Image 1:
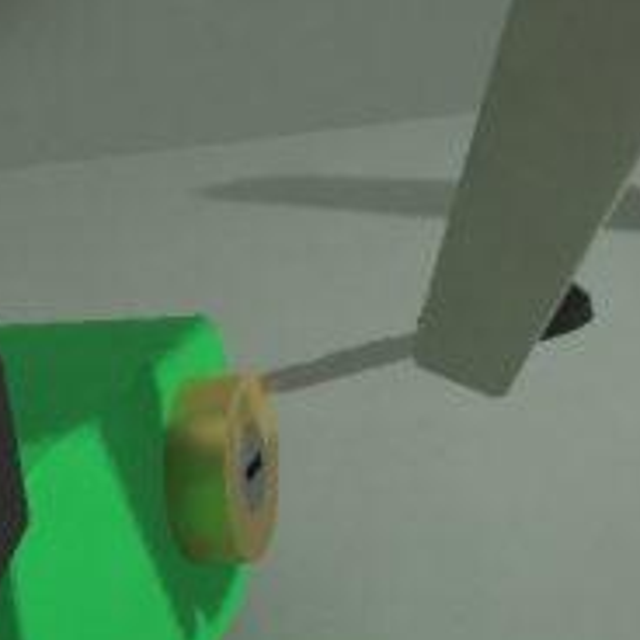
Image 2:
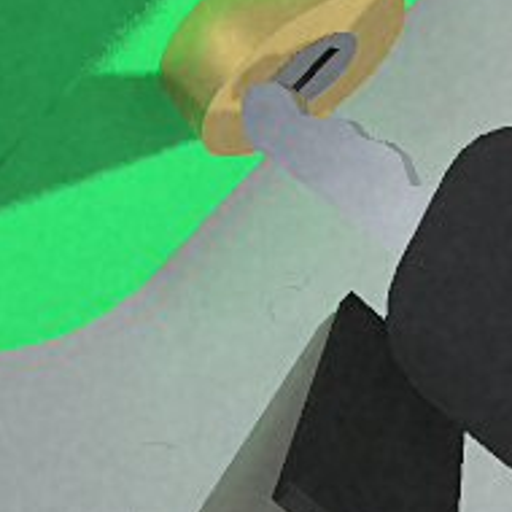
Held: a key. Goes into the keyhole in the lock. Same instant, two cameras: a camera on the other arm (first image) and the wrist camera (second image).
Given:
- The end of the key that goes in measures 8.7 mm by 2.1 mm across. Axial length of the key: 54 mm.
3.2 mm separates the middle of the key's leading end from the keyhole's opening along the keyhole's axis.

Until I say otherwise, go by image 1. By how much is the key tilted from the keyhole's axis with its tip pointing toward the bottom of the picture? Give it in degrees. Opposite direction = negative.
14

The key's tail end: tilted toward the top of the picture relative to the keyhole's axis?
Yes

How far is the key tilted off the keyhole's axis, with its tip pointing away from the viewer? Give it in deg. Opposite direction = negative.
-15

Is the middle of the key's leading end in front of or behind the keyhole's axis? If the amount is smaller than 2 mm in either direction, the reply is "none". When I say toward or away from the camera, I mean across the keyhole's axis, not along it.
In front

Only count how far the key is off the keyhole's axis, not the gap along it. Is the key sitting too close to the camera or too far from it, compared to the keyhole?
Too close
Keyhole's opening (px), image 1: [253, 467]
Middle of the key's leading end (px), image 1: [259, 385]
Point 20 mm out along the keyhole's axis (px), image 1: [375, 463]
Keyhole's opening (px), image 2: [309, 73]
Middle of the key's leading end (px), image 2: [251, 94]
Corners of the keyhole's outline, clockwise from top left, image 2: [329, 46], [339, 48], [290, 99], [279, 98]
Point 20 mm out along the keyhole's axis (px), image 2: [405, 193]
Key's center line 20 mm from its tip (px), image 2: [378, 183]
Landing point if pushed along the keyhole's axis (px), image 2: [236, 74]
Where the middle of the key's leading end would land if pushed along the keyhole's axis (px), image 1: [240, 386]

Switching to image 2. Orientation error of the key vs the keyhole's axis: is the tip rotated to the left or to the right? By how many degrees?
14° left

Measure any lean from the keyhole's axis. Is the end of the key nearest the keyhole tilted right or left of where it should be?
left
